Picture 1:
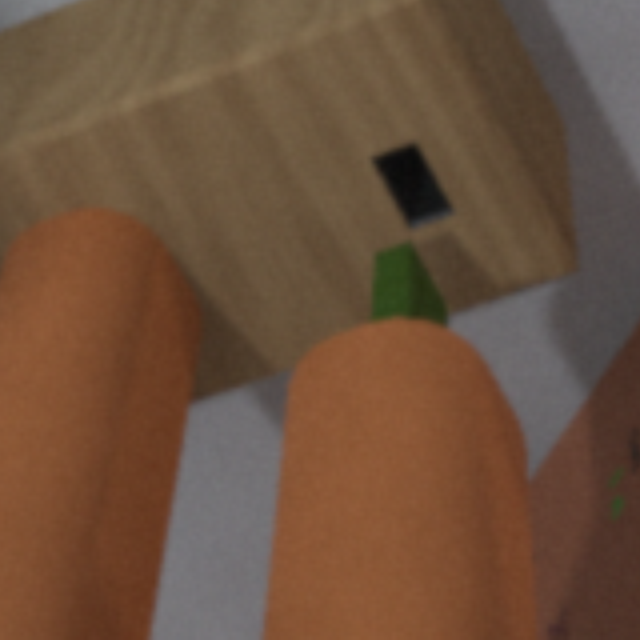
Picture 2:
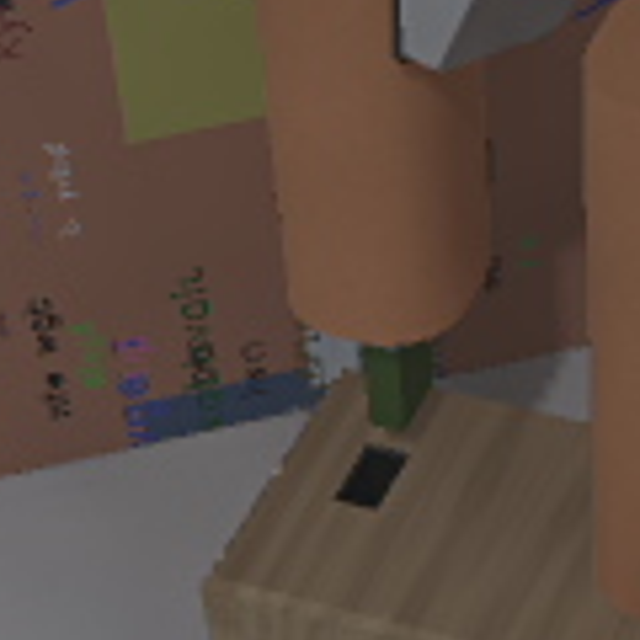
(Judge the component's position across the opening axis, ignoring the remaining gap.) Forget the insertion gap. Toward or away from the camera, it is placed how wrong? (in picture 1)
Too far away from the camera
